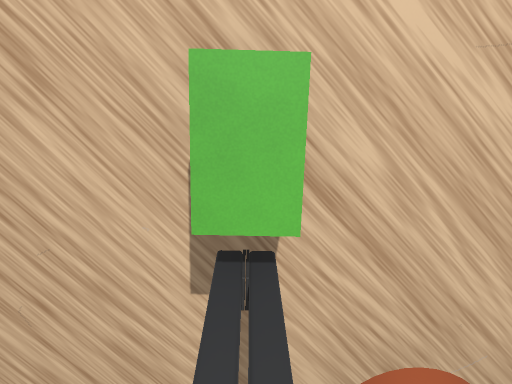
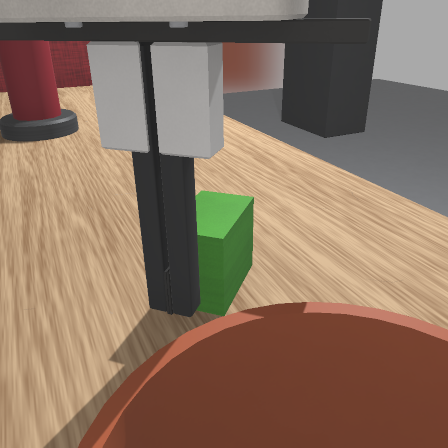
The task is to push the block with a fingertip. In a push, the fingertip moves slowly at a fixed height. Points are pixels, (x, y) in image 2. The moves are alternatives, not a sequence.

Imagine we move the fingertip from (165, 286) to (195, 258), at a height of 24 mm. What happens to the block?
It slides along with almost no turn.

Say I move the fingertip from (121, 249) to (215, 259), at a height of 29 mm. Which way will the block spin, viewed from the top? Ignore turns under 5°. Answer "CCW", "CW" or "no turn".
CCW

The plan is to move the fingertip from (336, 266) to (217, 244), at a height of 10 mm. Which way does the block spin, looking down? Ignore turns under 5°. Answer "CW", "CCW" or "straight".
CCW
